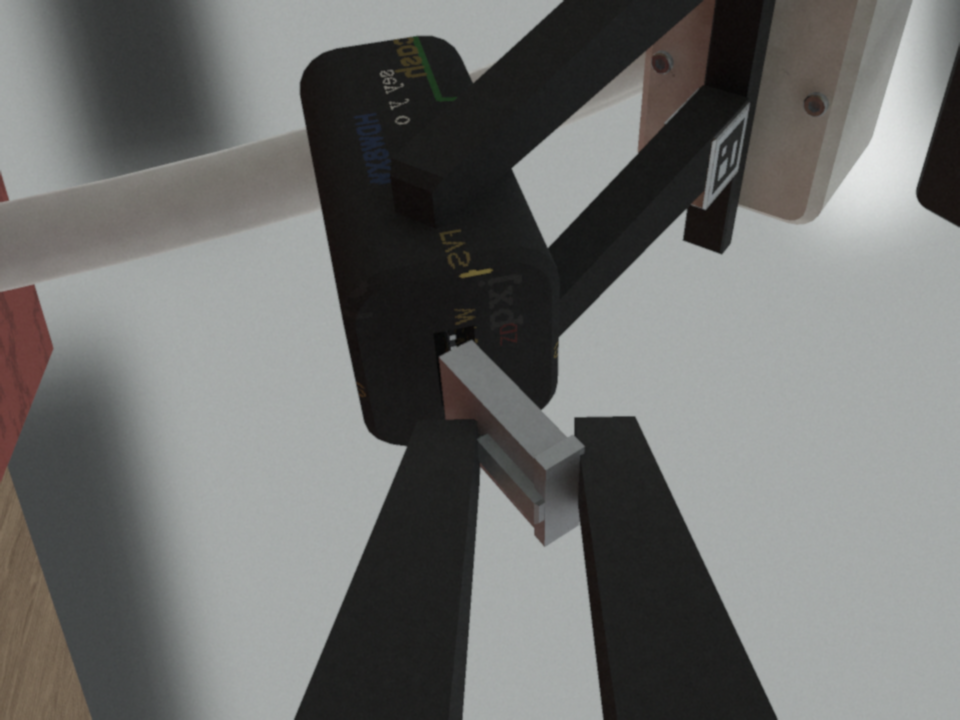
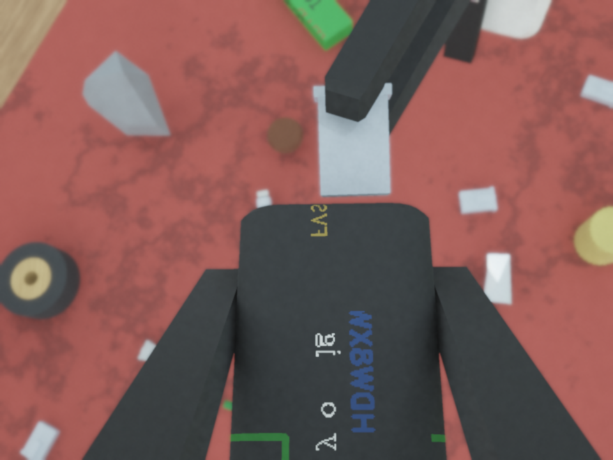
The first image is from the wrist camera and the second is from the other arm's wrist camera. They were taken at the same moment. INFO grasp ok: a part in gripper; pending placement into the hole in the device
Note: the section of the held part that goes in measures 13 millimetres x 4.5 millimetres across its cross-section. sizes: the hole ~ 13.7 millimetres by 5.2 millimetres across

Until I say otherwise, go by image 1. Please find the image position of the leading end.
(457, 384)

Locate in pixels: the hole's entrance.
(457, 367)

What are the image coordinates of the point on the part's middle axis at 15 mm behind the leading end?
(532, 465)

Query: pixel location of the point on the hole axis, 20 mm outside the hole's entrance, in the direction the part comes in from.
(493, 488)

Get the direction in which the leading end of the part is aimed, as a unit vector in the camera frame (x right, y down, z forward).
[-0.57, -0.58, 0.58]

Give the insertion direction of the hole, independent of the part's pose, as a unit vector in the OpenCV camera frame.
[-0.23, -0.69, 0.69]

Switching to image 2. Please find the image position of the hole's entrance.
(329, 230)

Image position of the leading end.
(355, 196)

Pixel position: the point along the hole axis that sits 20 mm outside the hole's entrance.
(328, 135)

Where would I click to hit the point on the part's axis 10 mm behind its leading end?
(353, 143)

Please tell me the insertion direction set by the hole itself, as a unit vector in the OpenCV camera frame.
[0.00, 0.93, -0.36]

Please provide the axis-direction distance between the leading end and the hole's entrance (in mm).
7.4

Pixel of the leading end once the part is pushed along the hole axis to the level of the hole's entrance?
(356, 232)

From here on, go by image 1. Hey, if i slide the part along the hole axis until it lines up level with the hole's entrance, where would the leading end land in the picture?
(444, 342)

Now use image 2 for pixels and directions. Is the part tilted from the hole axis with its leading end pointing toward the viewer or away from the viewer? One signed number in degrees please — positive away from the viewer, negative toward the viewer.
21.6

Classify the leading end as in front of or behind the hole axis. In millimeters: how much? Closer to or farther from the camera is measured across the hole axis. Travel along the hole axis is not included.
1.3 mm behind

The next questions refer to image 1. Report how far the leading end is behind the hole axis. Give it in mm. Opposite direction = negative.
-5.0
